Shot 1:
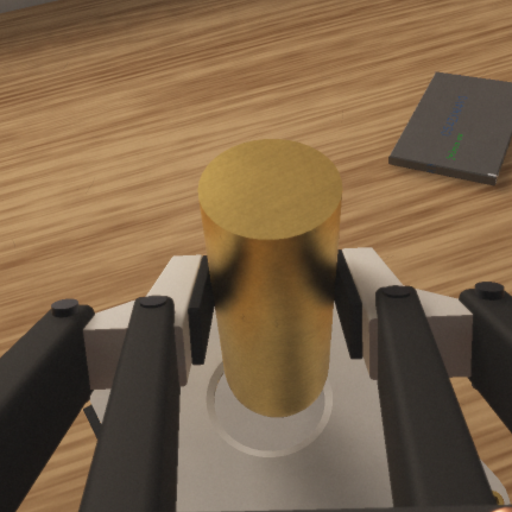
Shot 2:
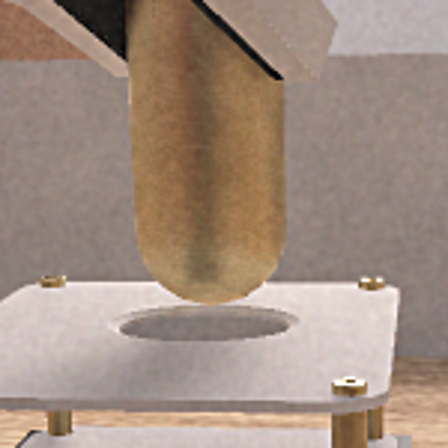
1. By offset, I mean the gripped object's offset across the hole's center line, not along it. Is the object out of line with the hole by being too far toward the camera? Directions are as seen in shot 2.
Yes
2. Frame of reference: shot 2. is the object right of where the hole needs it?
yes
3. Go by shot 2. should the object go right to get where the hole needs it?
no
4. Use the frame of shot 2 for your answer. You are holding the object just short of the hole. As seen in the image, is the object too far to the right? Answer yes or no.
Yes
